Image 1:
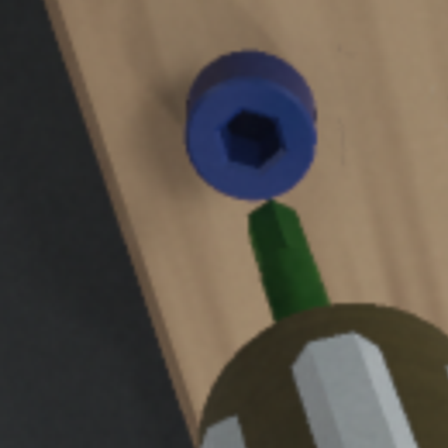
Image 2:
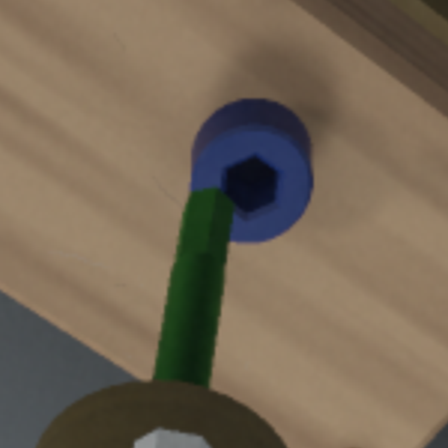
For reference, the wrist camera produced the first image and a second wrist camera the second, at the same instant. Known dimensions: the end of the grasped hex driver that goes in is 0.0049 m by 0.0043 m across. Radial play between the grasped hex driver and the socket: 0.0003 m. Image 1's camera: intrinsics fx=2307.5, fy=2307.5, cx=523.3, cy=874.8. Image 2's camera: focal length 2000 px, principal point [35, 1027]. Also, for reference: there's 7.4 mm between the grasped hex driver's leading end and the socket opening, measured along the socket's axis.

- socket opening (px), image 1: [250, 142]
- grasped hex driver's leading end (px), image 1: [272, 223]
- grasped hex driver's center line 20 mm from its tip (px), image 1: [307, 329]
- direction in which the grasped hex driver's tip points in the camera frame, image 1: [-0.23, -0.63, 0.74]
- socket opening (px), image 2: [251, 187]
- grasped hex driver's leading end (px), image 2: [208, 207]
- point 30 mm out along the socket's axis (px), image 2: [253, 357]
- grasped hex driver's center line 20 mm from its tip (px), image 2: [186, 349]
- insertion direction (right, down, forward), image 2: [0.06, -0.75, 0.66]
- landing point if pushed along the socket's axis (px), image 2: [209, 169]
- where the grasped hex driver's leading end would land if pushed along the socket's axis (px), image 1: [272, 184]

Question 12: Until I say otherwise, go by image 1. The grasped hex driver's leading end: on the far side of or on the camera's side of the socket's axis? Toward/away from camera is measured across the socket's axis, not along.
far side

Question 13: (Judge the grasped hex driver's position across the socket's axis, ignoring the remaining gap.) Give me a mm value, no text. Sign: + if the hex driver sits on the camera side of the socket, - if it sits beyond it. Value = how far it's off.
-4

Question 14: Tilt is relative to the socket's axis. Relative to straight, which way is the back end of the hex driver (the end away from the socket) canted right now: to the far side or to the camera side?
Camera side

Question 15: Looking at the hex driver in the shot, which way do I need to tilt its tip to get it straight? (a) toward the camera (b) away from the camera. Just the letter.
a

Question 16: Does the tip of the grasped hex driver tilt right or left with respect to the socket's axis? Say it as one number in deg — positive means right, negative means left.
-9

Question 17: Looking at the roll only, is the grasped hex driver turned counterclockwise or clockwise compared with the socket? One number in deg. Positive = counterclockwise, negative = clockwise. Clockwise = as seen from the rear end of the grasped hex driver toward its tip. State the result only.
-11
